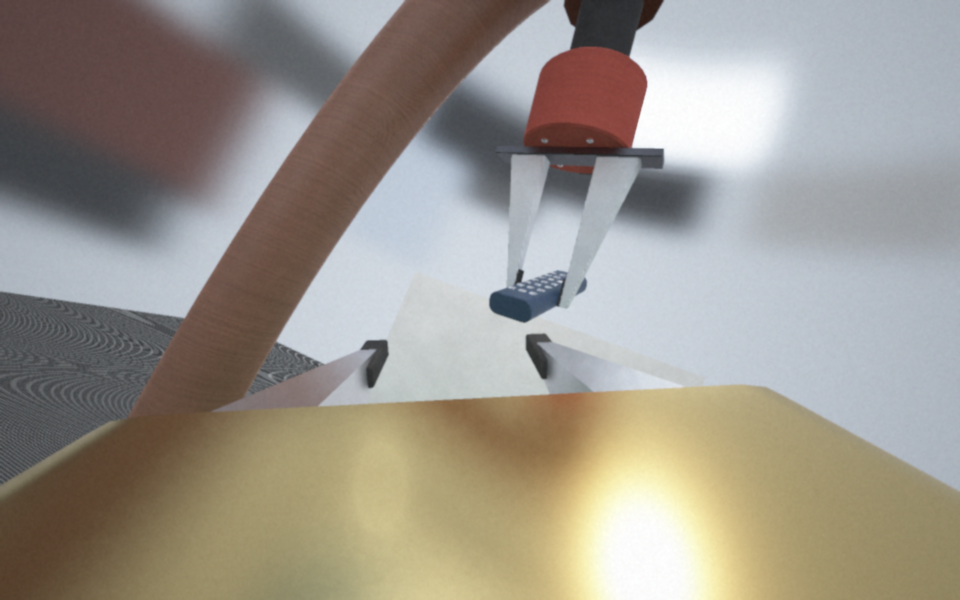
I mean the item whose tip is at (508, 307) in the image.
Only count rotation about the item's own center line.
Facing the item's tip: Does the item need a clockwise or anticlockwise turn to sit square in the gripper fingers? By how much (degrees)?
0°
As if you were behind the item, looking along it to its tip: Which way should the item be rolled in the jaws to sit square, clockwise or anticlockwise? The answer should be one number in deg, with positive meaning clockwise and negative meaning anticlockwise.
0
